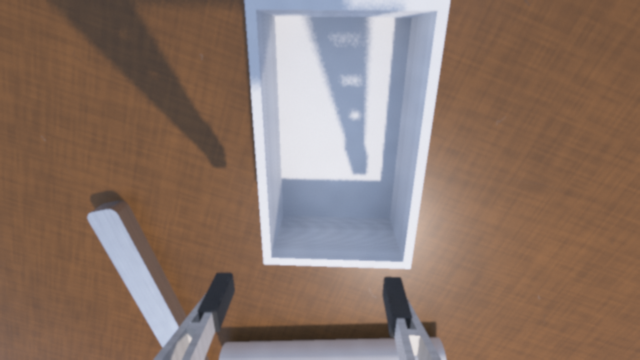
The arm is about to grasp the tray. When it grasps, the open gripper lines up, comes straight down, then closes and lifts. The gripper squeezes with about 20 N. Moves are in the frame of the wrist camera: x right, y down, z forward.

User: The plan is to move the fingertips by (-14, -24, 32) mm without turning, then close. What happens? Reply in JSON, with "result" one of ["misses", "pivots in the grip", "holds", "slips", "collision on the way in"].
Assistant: {"result": "holds"}

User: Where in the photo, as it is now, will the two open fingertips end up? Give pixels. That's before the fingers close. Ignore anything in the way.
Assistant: (223, 221) and (346, 223)
